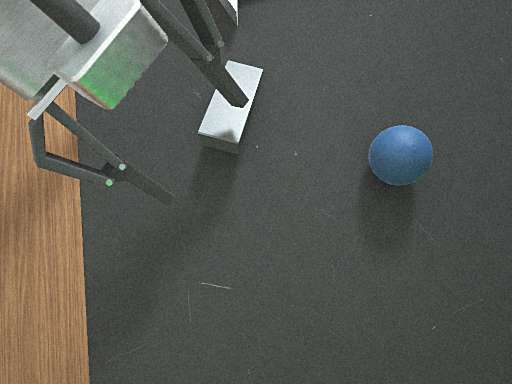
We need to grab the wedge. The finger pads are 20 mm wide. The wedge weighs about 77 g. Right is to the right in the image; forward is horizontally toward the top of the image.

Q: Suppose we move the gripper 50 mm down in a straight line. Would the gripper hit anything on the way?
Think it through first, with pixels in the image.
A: Path of the gripper's tip: [204, 149] to [210, 162]
Height above the table: 57 mm to 7 mm
After 23 mm, a finger hits the wedge at [232, 114].
Answer: Yes
